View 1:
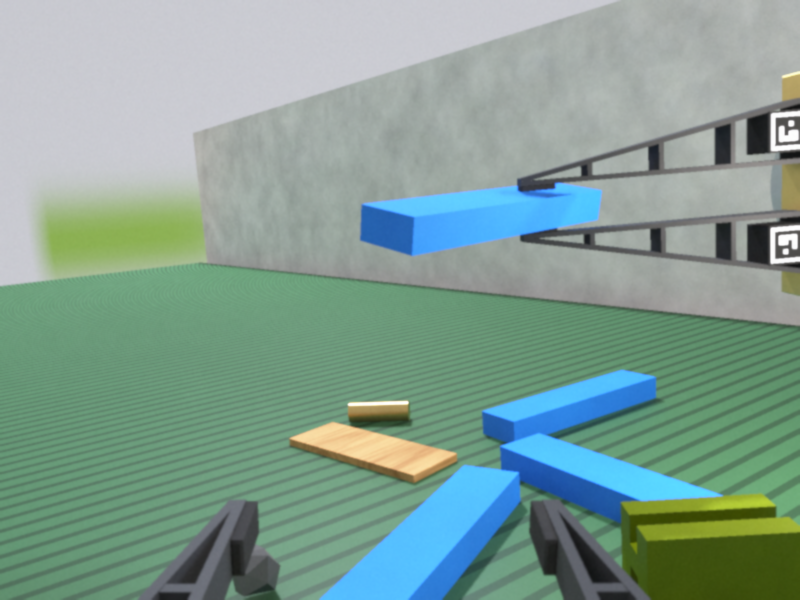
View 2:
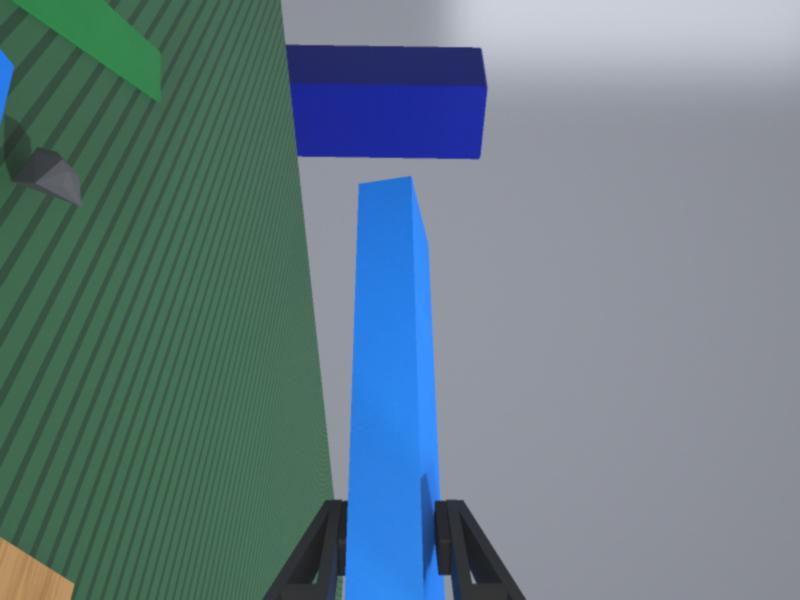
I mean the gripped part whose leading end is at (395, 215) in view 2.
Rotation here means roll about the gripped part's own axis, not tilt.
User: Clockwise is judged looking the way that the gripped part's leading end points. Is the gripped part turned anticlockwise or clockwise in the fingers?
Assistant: Anticlockwise

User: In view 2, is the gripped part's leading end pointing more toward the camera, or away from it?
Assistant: Away

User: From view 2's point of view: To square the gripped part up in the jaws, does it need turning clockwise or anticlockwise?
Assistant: Clockwise
